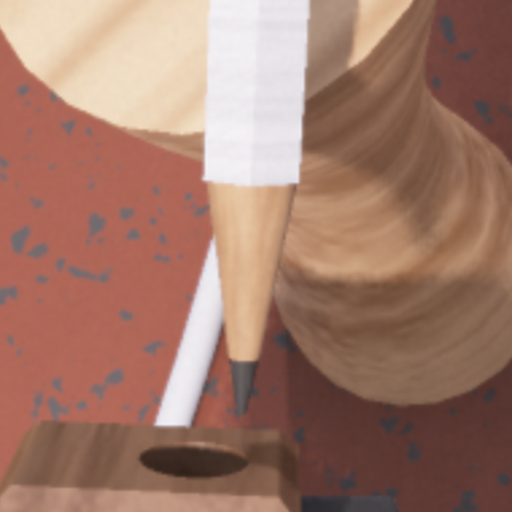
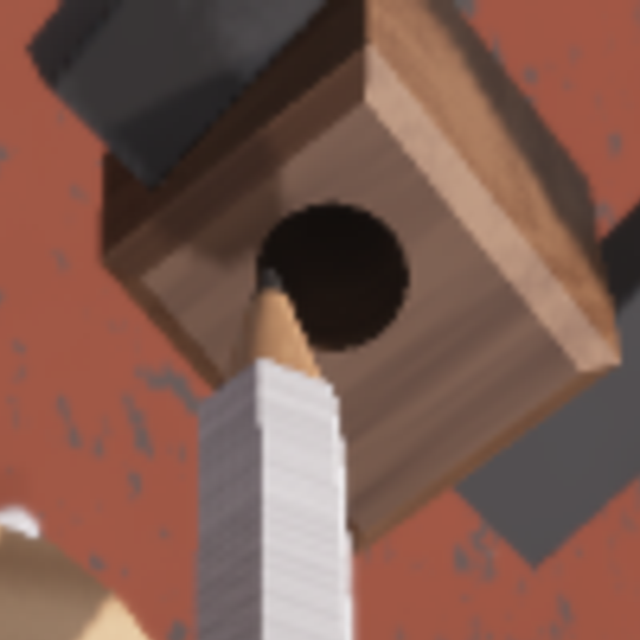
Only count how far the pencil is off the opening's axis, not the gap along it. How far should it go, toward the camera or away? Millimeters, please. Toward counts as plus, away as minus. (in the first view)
+2 mm
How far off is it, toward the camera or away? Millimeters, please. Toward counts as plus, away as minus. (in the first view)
-2 mm
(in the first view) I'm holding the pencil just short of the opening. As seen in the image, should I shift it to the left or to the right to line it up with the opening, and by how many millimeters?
To the left, 4 mm
